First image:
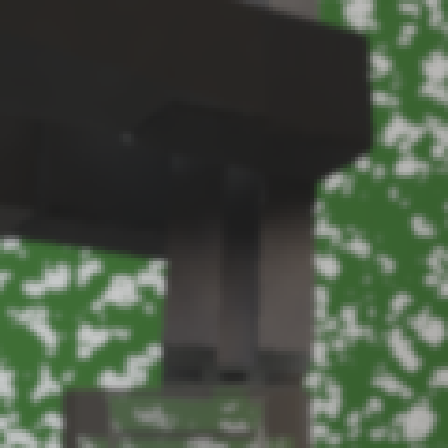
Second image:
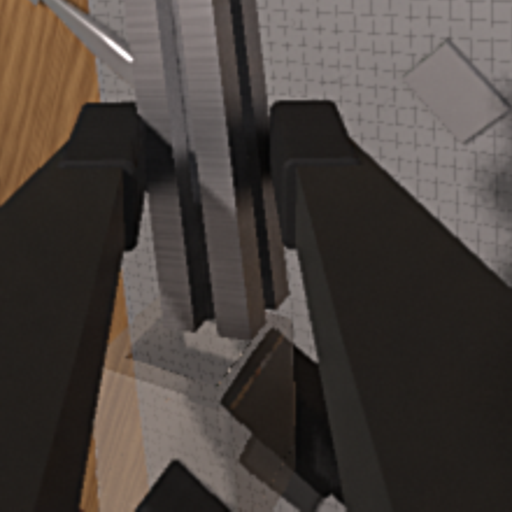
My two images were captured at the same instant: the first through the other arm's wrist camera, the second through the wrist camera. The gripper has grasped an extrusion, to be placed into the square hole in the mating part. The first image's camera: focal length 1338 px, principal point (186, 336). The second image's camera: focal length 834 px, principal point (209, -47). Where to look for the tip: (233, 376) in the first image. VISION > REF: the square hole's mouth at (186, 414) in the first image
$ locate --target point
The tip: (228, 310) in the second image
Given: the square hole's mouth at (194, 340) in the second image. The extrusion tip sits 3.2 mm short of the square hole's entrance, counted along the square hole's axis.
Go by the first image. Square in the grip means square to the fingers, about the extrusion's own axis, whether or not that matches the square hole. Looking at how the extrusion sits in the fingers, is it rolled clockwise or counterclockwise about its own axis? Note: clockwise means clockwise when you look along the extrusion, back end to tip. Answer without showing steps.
Clockwise
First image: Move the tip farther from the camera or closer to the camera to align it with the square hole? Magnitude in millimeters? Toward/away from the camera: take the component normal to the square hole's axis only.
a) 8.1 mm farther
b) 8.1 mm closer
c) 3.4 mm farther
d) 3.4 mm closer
c
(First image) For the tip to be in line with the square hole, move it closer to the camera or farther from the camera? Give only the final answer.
Farther
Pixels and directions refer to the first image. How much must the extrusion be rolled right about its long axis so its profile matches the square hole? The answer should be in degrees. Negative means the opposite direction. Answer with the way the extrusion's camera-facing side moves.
-1
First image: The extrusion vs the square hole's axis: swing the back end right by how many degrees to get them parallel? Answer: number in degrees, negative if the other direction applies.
-3
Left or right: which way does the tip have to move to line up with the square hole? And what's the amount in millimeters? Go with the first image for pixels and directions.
Left, 4.9 mm
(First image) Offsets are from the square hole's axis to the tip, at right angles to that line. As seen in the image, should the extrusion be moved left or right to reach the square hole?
Left
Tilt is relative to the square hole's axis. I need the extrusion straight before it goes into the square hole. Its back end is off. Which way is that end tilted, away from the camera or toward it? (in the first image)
Away from the camera.
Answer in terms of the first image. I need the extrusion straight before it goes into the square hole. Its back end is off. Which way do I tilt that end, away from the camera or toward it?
Toward the camera.
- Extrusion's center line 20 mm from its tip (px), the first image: (240, 206)
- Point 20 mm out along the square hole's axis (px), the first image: (186, 235)
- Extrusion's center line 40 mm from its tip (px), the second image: (198, 61)
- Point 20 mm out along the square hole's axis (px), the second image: (190, 219)
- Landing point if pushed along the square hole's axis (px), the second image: (228, 329)
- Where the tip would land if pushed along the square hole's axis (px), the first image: (234, 406)
